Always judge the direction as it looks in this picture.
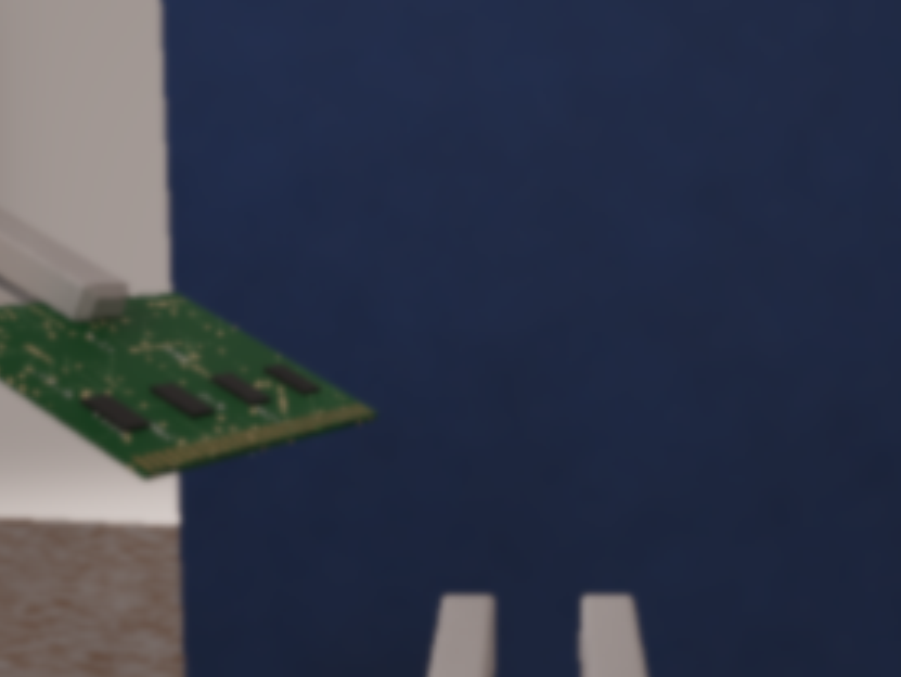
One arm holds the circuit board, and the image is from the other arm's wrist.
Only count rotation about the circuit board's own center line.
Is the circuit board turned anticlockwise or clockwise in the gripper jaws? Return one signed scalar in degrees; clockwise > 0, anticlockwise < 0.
-2
